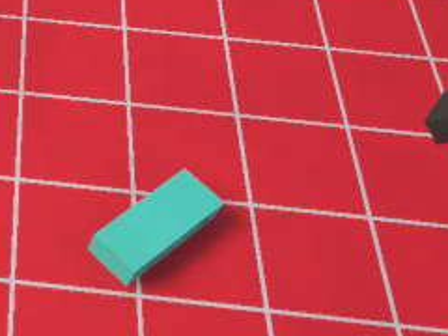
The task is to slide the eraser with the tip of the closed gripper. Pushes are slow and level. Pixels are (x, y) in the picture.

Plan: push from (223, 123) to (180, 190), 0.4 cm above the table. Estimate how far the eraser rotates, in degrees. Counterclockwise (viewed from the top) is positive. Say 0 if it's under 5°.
0
